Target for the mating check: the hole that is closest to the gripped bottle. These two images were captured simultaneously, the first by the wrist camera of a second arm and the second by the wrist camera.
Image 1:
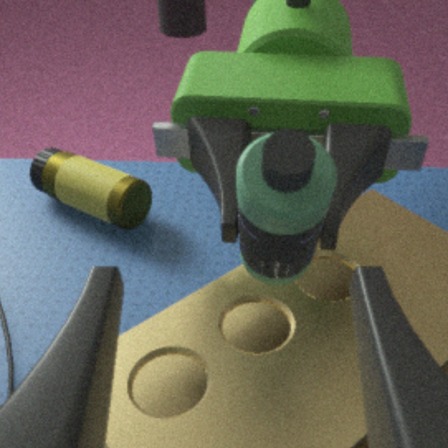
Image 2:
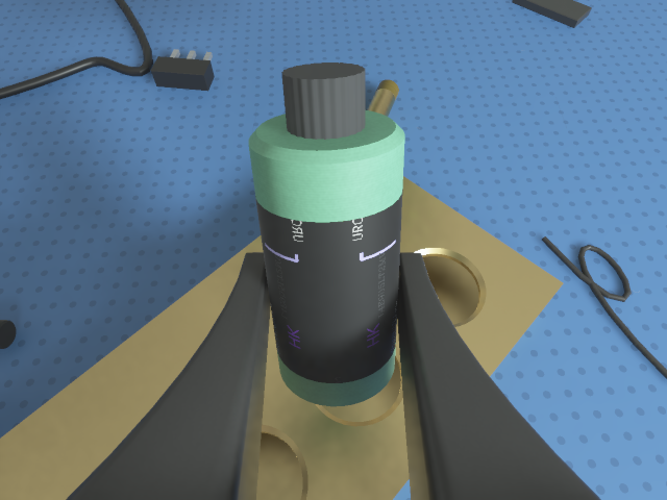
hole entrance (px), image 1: (256, 322)
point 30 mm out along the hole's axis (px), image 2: (360, 344)

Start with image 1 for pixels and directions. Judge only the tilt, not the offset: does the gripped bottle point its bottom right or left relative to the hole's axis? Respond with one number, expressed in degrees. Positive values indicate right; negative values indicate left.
-1

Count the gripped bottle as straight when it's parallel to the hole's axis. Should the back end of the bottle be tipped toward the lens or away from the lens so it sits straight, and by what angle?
Away from the lens, 25°

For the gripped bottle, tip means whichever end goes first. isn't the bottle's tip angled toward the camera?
no
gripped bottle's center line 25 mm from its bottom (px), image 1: (279, 230)
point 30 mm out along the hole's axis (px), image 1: (257, 283)
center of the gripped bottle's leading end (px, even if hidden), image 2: (337, 364)
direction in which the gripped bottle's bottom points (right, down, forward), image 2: [0.04, 0.85, 0.53]
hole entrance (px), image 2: (356, 373)
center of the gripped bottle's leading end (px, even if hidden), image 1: (276, 252)
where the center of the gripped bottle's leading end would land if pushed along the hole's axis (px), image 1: (273, 308)
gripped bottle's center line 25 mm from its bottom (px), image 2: (334, 300)

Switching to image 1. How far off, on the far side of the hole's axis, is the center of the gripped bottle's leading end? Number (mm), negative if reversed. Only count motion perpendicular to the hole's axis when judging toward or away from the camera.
10.5

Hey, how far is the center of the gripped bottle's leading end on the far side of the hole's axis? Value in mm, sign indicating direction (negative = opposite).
10.5
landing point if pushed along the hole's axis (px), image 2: (336, 401)
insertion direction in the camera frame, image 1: [0.01, 0.72, 0.69]

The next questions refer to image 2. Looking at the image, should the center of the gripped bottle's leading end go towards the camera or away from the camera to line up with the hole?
away

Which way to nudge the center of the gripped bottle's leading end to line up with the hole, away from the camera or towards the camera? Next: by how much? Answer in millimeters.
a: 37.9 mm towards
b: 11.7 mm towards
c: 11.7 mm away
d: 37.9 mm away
c
